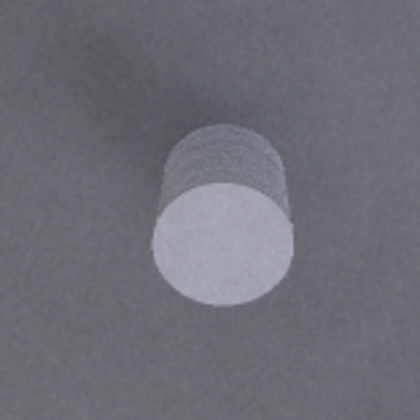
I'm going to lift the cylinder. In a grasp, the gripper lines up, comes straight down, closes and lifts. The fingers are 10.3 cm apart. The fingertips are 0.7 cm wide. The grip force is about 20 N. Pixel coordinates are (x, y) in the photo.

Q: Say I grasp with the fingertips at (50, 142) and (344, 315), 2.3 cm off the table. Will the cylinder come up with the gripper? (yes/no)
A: yes
